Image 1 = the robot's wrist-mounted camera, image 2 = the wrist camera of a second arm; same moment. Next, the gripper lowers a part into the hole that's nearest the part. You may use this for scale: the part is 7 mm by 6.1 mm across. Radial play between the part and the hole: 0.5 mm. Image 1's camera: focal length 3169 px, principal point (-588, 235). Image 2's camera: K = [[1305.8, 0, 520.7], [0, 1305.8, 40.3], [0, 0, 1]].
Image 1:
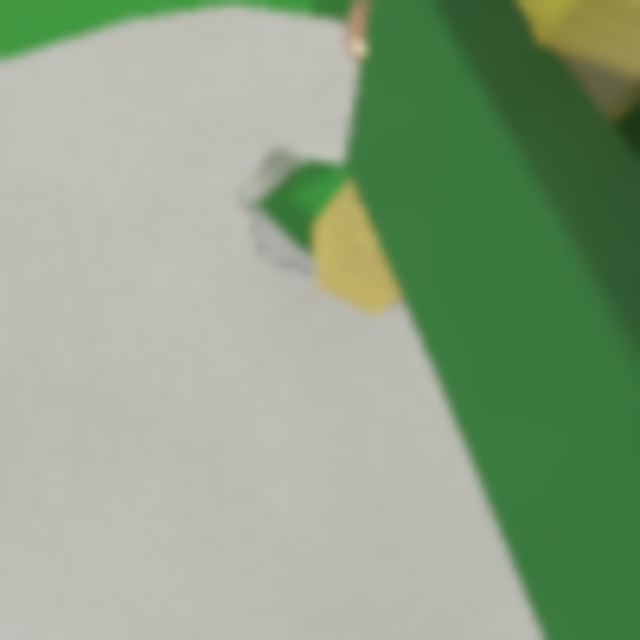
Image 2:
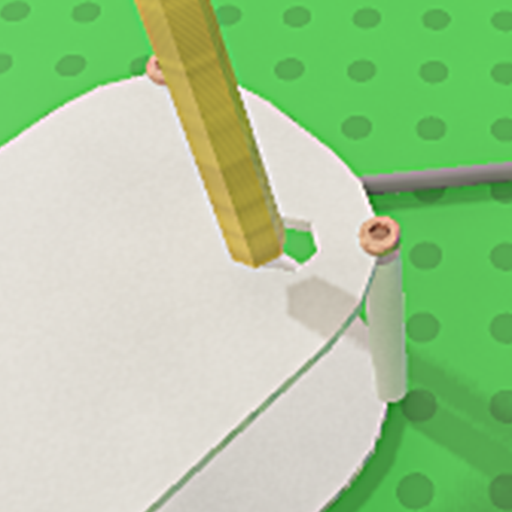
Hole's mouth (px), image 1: (310, 207)
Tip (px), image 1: (370, 255)
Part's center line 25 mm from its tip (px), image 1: (441, 181)
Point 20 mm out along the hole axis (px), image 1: (418, 124)
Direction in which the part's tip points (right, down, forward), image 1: [0.16, 0.15, 0.98]
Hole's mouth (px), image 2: (286, 243)
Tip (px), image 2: (258, 245)
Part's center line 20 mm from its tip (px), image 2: (217, 128)
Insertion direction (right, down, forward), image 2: [-0.04, 0.67, 0.74]
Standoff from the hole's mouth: 4.9 mm
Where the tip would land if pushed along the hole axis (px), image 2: (263, 268)
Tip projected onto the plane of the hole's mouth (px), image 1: (345, 272)

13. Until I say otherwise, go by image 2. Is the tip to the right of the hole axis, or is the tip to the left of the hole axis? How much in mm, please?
3.2 mm left

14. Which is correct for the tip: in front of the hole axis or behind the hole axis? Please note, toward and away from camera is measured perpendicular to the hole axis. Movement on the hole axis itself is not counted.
In front

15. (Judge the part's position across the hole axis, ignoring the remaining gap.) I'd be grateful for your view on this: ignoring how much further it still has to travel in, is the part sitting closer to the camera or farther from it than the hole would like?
closer

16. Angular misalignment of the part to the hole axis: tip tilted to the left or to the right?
Right

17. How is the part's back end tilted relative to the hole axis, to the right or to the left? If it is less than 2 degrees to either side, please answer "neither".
Left

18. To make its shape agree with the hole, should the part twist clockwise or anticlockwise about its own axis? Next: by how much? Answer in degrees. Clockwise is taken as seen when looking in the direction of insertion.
17 degrees anticlockwise

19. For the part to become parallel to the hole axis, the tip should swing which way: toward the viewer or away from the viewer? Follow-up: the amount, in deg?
8 degrees away

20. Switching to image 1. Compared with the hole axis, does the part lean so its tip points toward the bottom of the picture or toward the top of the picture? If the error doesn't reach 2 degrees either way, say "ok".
Up

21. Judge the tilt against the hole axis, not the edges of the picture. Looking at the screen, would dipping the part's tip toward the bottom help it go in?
Yes
